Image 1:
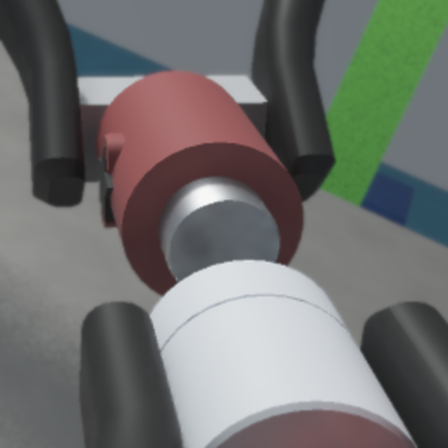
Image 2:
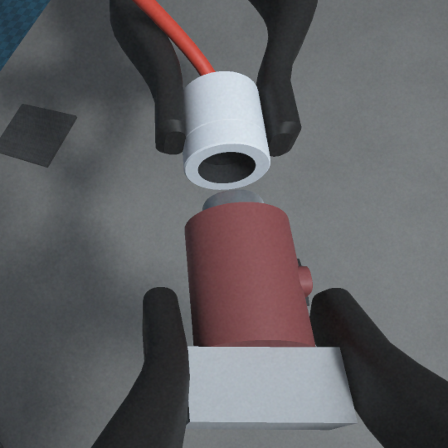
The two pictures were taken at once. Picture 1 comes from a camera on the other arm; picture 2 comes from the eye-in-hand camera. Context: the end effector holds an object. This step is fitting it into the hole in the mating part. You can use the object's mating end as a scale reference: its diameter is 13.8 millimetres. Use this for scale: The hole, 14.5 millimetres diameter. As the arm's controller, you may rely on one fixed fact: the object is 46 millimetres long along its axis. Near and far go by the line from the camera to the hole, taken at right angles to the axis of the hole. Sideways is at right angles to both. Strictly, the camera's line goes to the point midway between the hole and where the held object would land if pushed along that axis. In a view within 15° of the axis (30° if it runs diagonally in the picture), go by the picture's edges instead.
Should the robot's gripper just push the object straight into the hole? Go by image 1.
Not yet. Shift the object 2.6 mm to the left and 3.9 mm further from the camera. Then push it straight in.
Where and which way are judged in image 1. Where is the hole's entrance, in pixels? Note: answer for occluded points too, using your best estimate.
(239, 347)
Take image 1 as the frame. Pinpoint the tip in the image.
(224, 249)
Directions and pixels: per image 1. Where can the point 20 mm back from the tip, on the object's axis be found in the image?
(189, 180)
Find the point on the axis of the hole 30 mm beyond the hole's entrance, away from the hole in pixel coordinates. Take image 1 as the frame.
(189, 219)
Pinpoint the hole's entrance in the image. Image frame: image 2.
(226, 168)
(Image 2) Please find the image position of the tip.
(232, 204)
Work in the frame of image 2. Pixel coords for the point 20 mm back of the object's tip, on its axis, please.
(244, 287)
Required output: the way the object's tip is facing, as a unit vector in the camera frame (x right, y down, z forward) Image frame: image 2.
[0.01, -0.84, 0.54]
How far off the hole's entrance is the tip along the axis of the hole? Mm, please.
13.1 mm
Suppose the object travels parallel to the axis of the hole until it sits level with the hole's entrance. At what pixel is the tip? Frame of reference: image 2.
(226, 157)
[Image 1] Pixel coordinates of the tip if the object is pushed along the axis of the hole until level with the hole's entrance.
(250, 310)
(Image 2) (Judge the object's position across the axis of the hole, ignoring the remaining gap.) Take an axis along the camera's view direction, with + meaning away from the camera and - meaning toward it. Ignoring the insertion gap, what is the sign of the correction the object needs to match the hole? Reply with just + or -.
+
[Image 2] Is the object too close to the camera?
Yes.
